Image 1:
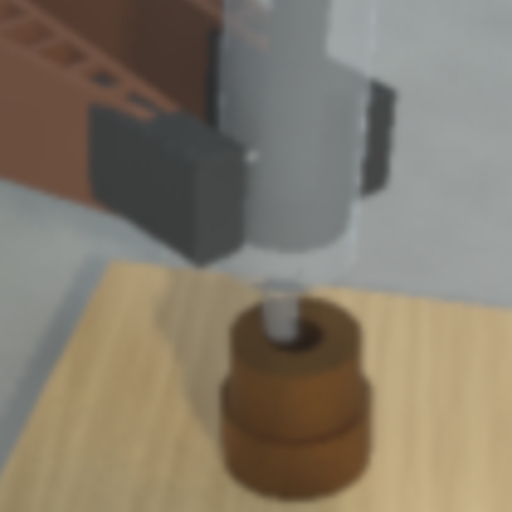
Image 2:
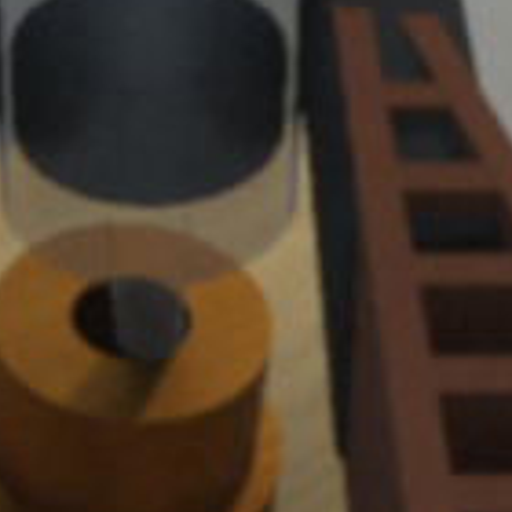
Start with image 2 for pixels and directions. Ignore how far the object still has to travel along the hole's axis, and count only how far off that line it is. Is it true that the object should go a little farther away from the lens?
Yes

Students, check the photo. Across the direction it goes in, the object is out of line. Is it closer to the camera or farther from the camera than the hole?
Closer

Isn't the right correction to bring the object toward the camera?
No

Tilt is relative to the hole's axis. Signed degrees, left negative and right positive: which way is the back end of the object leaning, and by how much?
-4.4°

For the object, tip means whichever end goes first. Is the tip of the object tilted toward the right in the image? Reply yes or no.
yes

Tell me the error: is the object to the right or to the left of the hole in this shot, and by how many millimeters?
To the right, 1.5 millimeters

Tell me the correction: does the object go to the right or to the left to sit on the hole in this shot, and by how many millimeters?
To the left, 1.5 millimeters

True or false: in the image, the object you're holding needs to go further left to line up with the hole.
True
